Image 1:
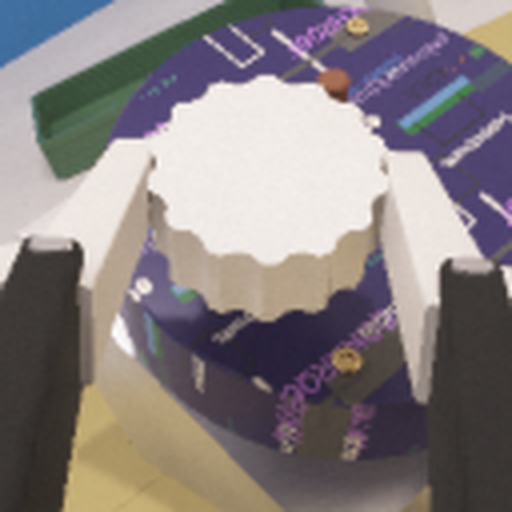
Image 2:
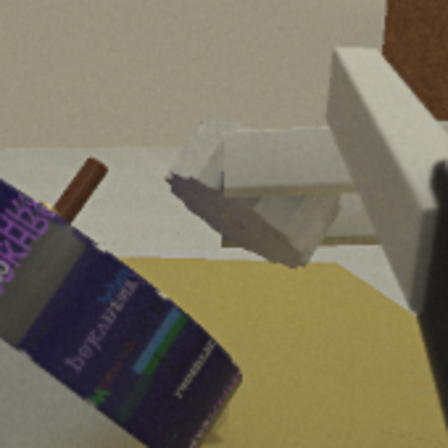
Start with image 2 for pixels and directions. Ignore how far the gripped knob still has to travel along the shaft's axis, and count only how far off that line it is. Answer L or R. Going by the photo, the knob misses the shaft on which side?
R

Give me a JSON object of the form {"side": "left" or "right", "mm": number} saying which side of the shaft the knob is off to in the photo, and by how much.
{"side": "right", "mm": 32}

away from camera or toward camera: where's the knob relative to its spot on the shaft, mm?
toward camera, 17 mm

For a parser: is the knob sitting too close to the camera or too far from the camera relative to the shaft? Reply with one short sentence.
It is too close to the camera.
